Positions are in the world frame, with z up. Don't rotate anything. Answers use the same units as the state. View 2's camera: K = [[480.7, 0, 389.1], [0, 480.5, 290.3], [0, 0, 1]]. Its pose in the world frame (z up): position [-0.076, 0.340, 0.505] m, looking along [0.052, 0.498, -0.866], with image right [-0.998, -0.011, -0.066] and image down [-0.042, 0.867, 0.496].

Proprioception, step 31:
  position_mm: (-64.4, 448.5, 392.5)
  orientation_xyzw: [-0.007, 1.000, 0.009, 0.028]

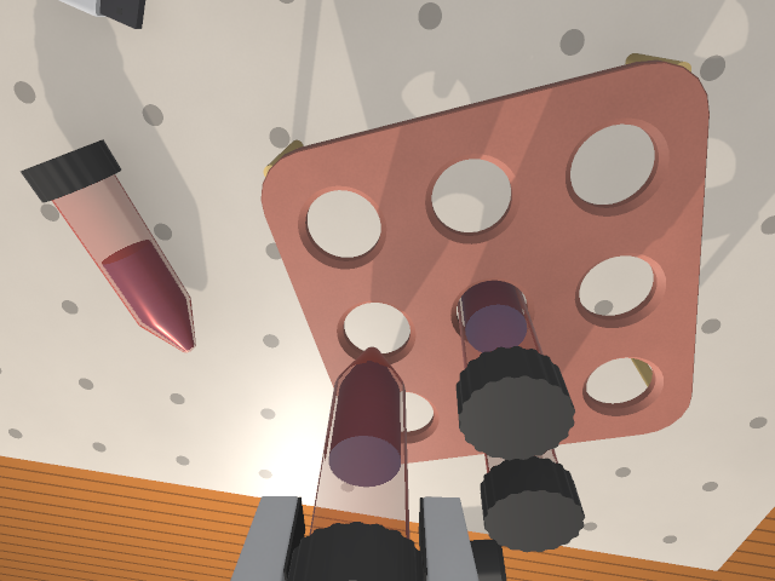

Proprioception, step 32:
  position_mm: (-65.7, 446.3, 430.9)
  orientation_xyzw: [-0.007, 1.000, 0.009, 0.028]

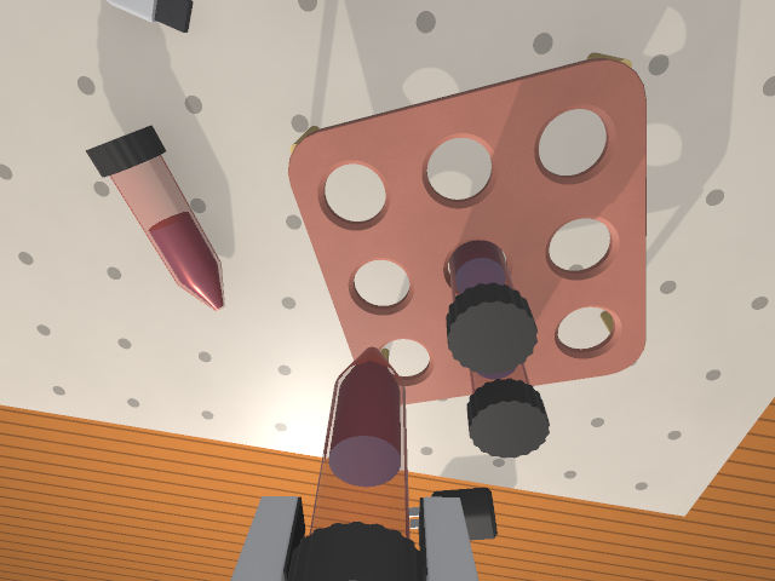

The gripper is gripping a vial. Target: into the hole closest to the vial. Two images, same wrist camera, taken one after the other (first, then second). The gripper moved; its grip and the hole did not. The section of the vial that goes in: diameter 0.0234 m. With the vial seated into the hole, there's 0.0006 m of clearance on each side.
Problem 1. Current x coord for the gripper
-65.7
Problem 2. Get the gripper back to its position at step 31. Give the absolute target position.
(-64.4, 448.5, 392.5)
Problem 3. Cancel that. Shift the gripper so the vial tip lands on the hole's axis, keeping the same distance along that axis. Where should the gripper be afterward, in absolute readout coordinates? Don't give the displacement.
(-65.7, 441.4, 430.9)
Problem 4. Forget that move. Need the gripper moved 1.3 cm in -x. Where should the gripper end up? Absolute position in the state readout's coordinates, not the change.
(-78.7, 446.3, 430.9)
